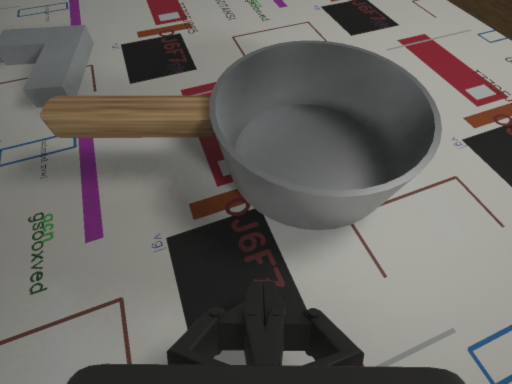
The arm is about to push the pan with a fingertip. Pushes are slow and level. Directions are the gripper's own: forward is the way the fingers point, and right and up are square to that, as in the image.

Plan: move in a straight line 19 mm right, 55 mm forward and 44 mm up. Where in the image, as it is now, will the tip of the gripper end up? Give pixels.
(292, 179)

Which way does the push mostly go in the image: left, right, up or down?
up

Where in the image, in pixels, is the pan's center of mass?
(303, 140)

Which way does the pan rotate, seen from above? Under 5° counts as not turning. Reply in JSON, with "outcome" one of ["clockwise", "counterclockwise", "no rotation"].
{"outcome": "no rotation"}

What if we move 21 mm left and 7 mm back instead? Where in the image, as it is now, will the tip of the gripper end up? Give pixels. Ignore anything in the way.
(218, 301)

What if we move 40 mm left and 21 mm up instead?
(180, 254)

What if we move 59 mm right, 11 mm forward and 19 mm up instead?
(377, 249)
